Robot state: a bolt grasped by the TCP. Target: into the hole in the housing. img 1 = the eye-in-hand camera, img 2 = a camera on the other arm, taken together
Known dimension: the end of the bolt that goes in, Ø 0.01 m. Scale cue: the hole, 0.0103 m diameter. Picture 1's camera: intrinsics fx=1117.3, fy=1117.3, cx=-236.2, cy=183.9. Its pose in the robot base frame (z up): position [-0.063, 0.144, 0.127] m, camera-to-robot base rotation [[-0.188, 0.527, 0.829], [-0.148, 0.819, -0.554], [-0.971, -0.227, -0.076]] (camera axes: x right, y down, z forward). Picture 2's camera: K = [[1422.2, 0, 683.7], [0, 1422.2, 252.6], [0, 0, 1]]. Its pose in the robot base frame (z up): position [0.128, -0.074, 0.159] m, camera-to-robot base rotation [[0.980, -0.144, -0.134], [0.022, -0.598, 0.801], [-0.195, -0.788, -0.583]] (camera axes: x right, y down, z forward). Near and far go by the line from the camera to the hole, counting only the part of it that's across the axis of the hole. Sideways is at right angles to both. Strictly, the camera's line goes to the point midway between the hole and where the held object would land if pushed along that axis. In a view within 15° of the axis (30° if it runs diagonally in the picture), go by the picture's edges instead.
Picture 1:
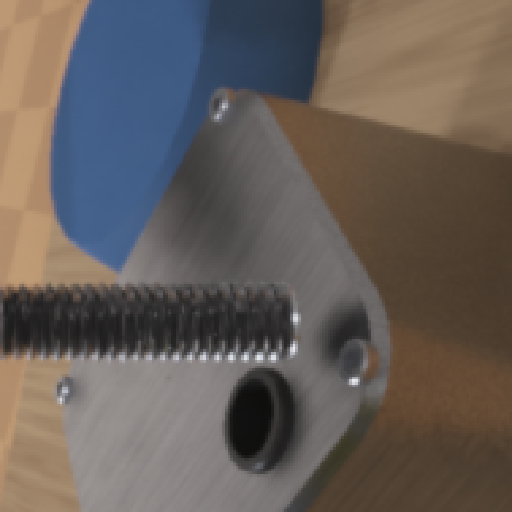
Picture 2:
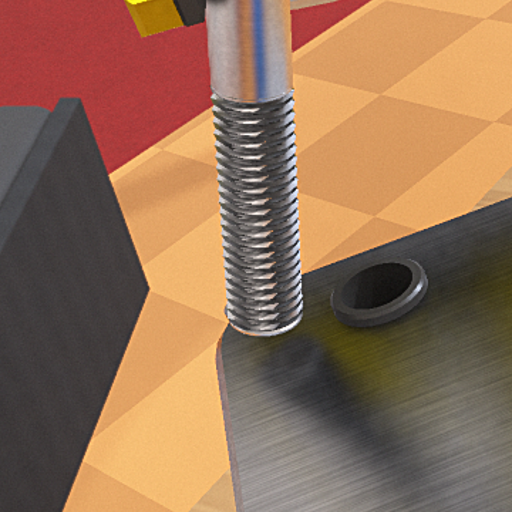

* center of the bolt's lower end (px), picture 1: (287, 321)
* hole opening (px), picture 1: (250, 418)
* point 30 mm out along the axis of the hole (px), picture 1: (26, 368)
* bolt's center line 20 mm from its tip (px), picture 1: (117, 322)
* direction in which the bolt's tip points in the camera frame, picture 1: [0.99, -0.02, -0.12]
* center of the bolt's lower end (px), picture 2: (265, 317)
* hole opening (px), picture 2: (376, 285)
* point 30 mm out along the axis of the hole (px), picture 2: (300, 101)
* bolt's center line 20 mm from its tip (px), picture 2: (258, 188)
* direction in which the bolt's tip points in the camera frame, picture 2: [-0.11, 0.85, 0.52]
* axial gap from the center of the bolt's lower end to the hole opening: 2.4 mm
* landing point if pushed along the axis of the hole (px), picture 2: (272, 330)
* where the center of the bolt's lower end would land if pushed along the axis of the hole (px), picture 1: (306, 326)
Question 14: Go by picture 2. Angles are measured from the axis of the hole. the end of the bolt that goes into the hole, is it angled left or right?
left
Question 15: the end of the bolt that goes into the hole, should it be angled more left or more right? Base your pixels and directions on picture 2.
right
